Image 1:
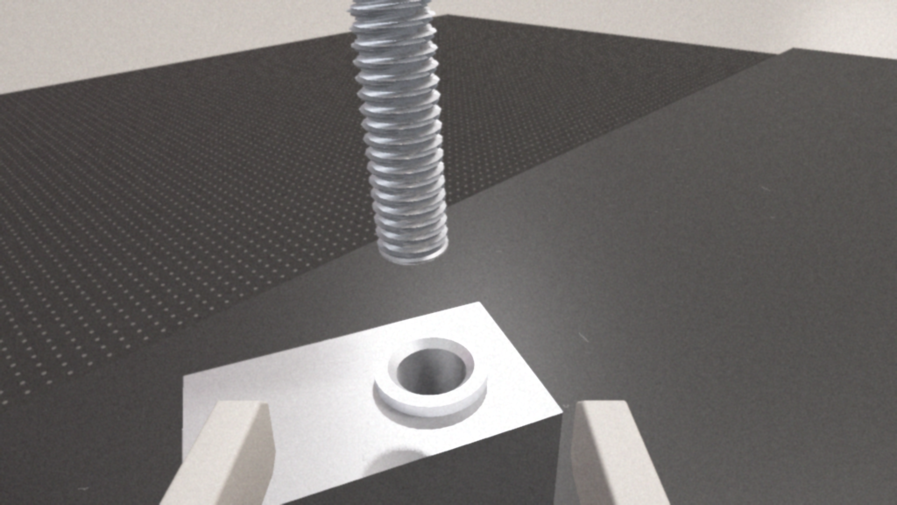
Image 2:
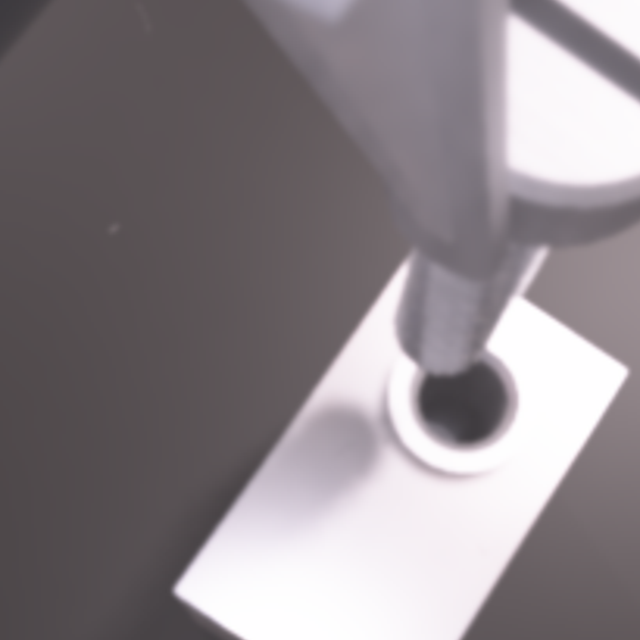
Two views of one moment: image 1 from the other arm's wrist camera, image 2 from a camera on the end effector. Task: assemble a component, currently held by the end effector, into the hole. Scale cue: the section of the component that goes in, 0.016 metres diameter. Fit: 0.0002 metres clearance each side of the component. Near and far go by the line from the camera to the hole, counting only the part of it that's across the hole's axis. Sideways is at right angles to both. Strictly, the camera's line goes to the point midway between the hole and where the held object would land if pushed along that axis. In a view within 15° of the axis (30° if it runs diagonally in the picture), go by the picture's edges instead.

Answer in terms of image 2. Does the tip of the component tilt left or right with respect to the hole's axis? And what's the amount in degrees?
Right, 1°

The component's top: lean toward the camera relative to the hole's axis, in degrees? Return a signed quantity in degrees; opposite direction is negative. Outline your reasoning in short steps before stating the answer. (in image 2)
Tip at (441, 328)
50 mm back along its center line: (486, 226)
If it were straight, that would be at (494, 220)
The difference has a component of 9.4 px toward the camera
At about 7.58 px/mm, that's 9.4 / 7.58 = 1.2 mm
Its top leans asin(1.2 / 50) = 1° that way, so its tip points away from the camera
Answer: +1

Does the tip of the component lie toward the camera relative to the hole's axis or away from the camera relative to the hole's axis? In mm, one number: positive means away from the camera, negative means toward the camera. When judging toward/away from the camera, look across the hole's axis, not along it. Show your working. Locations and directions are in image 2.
Image 2: tip at (441, 328), hole at (464, 397)
Image 1: tip at (413, 247), hole at (431, 364)
Let g be the gap along the axis, d the offset away from image 2's camera, and s the offset to the right in image 2
s ≈ -9.1 mm
In image 2 it looks 7.1 mm out along the axis: 0.26 g + 0.96 d + 0.07 s = 7.1
In image 1 it looks 25.6 mm out along the axis: 0.75 g + 0.24 d - 0.61 s = 25.6
Solving: g = 26.4 mm, d = 0.9 mm
Answer: +0.9

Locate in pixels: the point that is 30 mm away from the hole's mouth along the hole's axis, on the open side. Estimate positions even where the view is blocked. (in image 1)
(425, 252)

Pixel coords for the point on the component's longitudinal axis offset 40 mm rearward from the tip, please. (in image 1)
(396, 63)

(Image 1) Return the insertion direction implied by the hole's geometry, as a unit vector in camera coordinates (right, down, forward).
[0.03, 0.86, 0.50]

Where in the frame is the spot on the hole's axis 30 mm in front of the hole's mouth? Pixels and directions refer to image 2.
(492, 355)

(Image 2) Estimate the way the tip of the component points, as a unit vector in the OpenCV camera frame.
[-0.18, 0.20, 0.96]

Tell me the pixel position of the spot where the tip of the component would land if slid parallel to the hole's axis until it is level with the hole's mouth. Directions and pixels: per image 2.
(422, 367)

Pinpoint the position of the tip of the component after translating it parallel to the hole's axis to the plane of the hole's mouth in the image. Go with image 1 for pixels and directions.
(419, 341)
